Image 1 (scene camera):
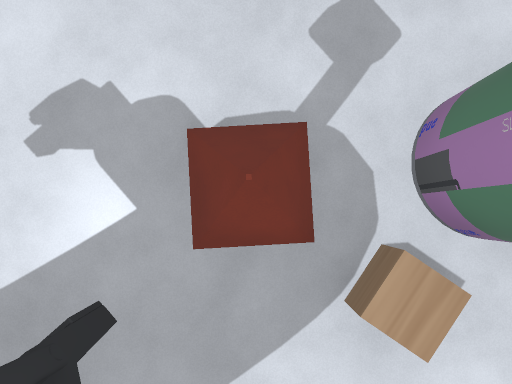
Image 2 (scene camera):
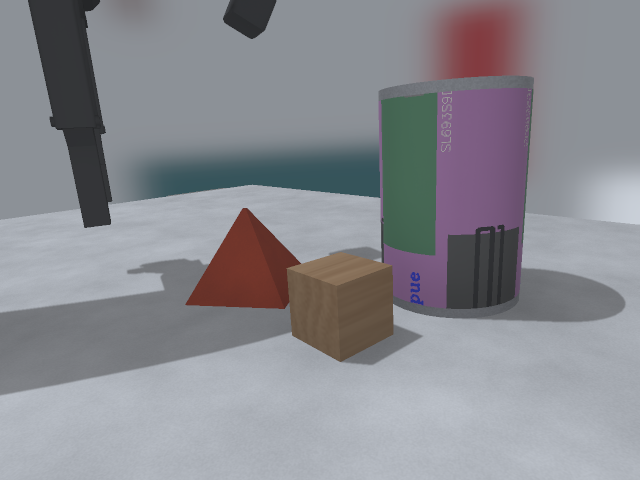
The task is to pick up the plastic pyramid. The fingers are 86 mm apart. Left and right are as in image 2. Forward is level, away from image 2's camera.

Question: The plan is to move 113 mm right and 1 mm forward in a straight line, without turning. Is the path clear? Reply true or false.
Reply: true
